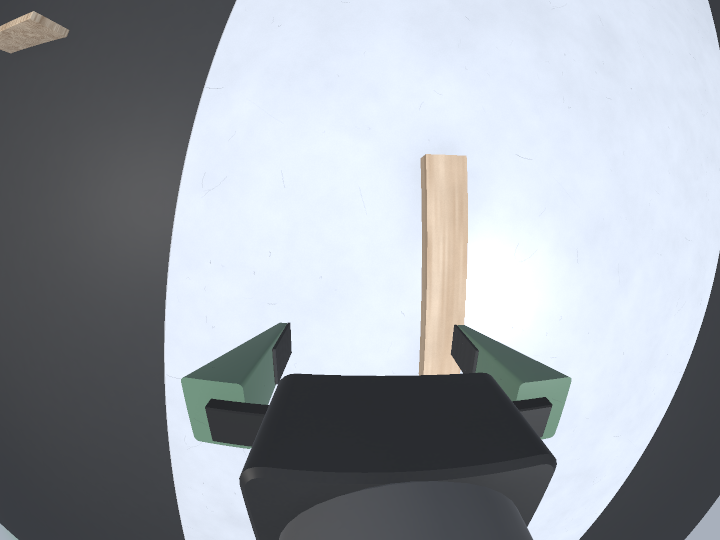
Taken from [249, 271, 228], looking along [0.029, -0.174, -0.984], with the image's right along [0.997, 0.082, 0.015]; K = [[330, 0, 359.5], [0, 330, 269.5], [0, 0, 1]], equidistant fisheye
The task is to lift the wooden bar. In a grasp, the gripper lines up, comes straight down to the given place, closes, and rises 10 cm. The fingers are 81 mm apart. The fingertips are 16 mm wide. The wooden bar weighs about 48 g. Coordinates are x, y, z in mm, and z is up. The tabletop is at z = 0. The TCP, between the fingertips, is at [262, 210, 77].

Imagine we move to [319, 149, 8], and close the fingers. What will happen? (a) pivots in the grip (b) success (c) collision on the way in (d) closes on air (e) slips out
b
